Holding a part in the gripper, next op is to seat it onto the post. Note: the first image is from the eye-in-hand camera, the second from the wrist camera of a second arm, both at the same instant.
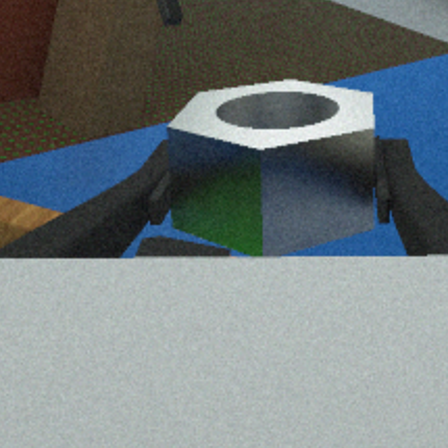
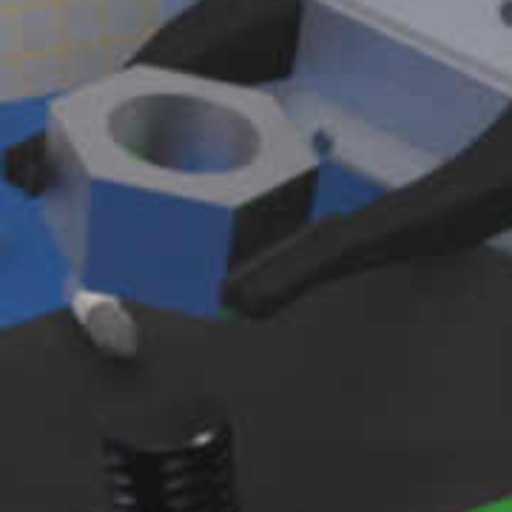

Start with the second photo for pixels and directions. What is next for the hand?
Tilt the part's top 11 deg left and 11 deg away from the camera, pivoting on its leading end. Shift the part 5 mm left and 5 mm toward the camera. Then push it straight on.
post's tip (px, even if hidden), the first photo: [251, 304]
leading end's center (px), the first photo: [280, 203]
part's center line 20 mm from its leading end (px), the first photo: [278, 110]
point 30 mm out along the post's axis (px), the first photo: [284, 183]
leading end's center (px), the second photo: [172, 245]
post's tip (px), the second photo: [164, 416]
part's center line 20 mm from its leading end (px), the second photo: [184, 134]
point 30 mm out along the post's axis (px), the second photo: [145, 252]
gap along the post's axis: 29 mm
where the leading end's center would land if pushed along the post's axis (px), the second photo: [188, 400]
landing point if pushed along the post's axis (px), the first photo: [246, 324]
